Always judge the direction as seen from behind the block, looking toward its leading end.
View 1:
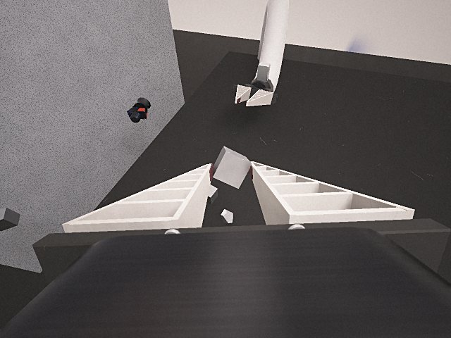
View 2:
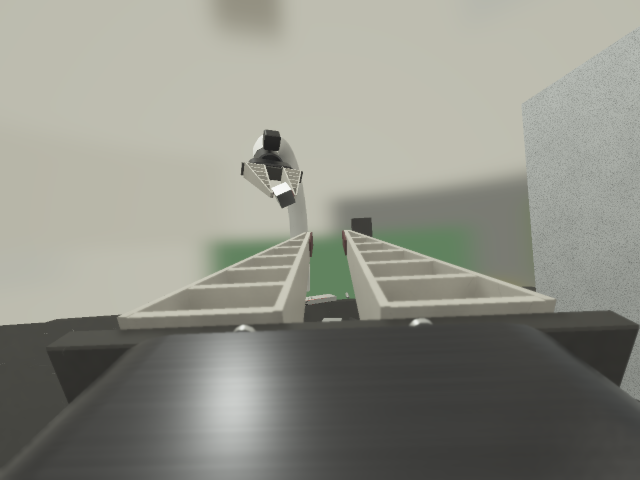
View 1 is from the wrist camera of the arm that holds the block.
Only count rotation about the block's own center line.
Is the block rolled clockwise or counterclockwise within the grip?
Clockwise
